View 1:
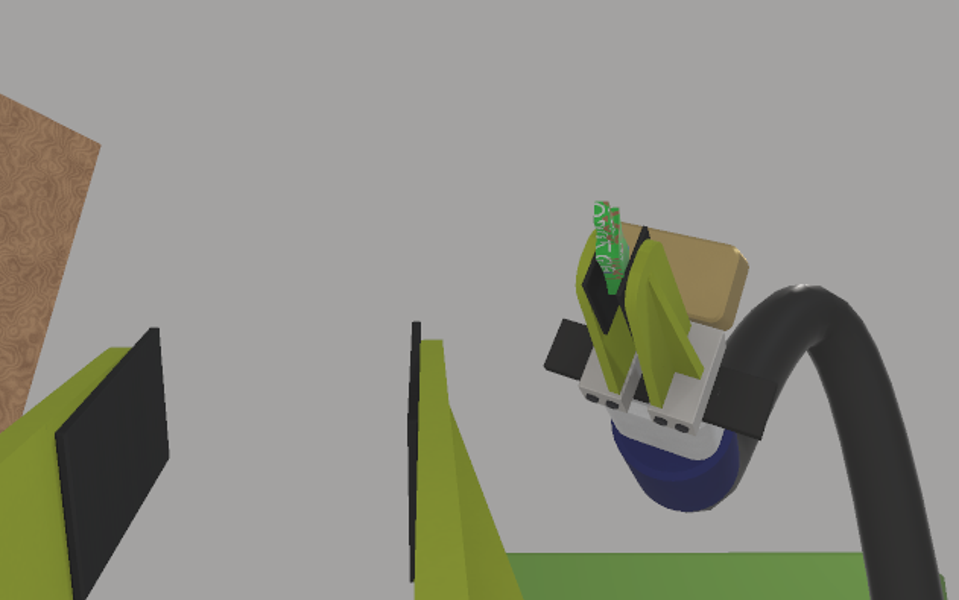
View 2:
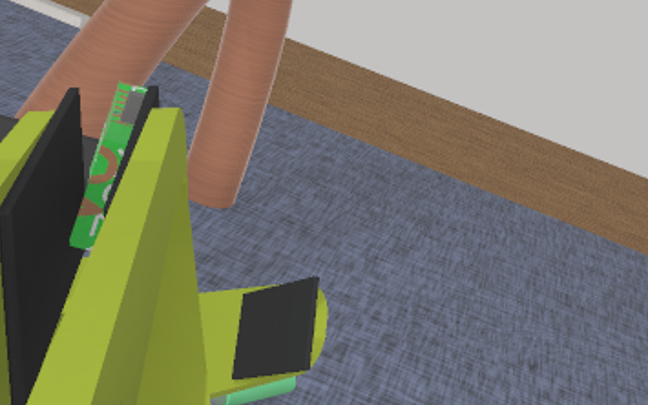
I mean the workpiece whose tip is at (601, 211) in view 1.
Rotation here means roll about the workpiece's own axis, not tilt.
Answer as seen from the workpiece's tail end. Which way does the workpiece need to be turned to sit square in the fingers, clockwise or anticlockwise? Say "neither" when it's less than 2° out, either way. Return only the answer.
Anticlockwise
